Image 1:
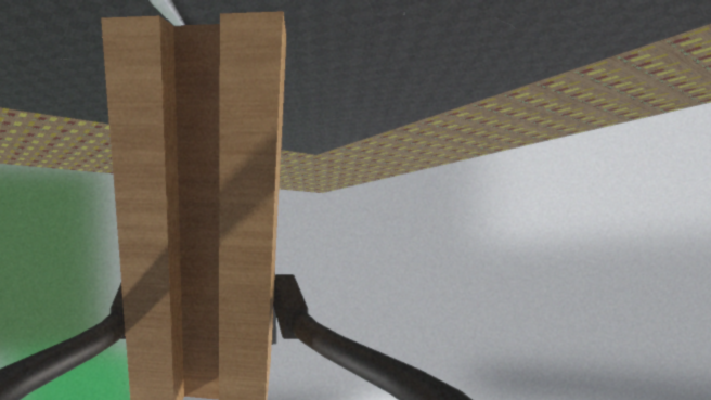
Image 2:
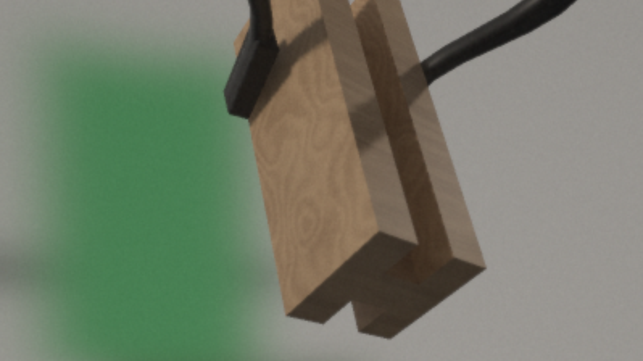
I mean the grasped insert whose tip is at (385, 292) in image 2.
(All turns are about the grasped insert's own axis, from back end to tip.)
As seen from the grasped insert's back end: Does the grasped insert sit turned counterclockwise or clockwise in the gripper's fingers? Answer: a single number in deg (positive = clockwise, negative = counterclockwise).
-10
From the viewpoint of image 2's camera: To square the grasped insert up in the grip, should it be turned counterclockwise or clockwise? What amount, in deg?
10 deg counterclockwise
